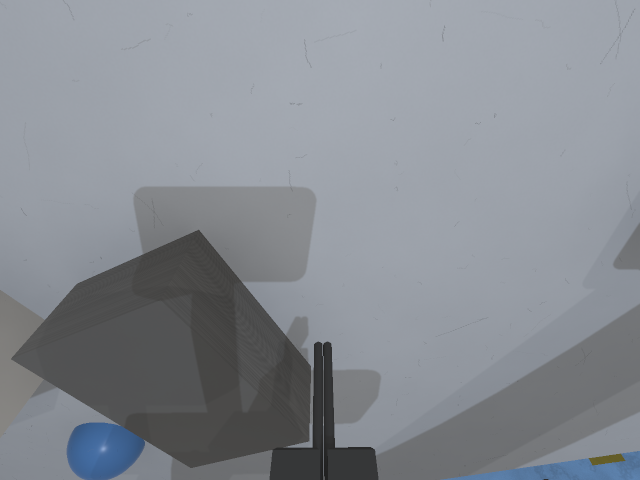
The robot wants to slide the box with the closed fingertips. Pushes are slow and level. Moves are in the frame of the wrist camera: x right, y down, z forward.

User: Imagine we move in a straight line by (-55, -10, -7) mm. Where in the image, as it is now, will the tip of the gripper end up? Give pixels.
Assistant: (178, 332)

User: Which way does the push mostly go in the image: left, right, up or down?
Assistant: left

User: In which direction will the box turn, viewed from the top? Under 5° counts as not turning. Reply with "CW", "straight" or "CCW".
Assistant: CCW

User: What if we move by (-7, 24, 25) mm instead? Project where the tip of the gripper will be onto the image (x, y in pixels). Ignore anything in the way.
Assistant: (307, 385)

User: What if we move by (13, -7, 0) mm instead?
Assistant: (354, 333)

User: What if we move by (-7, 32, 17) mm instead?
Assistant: (307, 410)

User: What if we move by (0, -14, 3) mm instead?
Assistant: (322, 316)

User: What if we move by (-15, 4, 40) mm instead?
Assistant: (293, 334)

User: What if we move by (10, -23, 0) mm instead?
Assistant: (348, 295)

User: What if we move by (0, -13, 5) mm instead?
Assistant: (322, 317)

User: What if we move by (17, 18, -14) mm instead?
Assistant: (370, 416)
